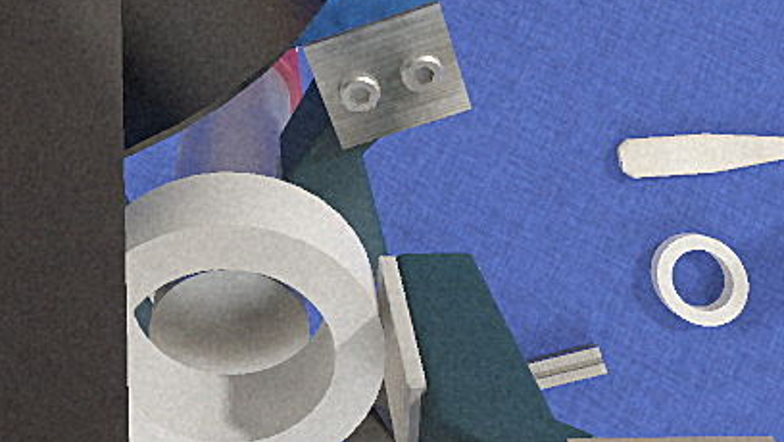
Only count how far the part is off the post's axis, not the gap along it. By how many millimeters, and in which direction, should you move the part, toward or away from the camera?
10 mm away from the camera
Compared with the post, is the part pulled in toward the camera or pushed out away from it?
Pulled in
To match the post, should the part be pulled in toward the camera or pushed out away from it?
Pushed out
